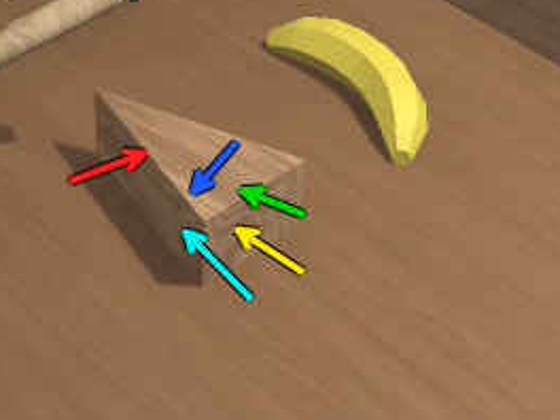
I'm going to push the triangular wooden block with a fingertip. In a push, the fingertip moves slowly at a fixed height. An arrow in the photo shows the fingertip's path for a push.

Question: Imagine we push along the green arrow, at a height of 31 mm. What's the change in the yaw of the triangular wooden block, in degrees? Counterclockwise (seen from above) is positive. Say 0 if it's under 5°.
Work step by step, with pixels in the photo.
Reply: The push goes from (302, 213) to (243, 190).
In the photo, it goes mostly left.
The center of mass is at (198, 186). Projected to the push's height, it's at (198, 172).
The push's line passes through the center of mass.
Pushing left, through the center of mass, slides it with almost no turn.
Answer: 0
